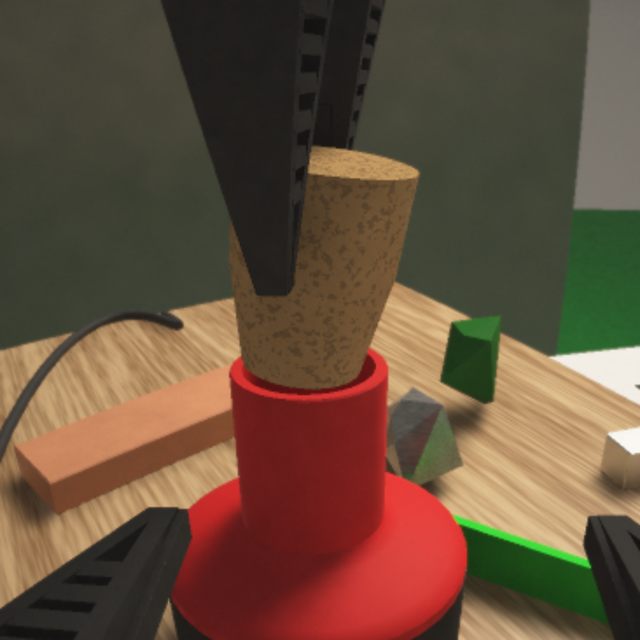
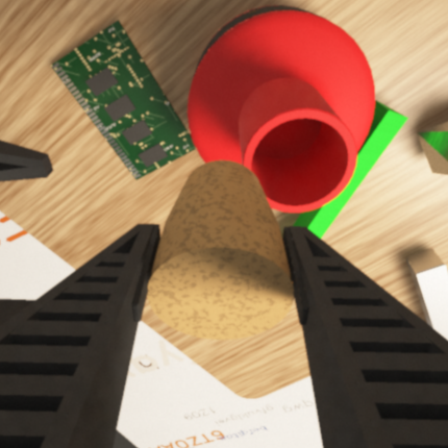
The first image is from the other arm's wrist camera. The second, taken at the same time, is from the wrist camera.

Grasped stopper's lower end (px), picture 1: [301, 361]
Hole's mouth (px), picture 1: [308, 365]
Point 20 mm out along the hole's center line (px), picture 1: [306, 275]
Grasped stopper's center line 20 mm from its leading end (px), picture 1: [314, 254]
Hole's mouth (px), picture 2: [299, 164]
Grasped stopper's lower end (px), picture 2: [222, 192]
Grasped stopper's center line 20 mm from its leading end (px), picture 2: [221, 243]
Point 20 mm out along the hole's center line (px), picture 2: [312, 198]
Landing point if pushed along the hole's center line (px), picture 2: [222, 175]
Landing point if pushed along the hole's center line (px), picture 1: [303, 415]
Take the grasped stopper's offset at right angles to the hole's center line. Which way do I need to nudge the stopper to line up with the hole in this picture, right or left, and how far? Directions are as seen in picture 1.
Right, 1.4 mm
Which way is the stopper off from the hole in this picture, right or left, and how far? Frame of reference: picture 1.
Left, 1.4 mm
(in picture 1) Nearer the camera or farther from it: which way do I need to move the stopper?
Farther from it.
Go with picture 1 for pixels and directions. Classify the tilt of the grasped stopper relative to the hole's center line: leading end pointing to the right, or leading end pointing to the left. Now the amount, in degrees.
8 degrees left
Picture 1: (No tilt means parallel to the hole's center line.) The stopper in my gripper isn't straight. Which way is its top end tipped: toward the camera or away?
Toward the camera.
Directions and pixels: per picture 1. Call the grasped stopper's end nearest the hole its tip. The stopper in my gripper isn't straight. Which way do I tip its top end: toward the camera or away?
Away from the camera.
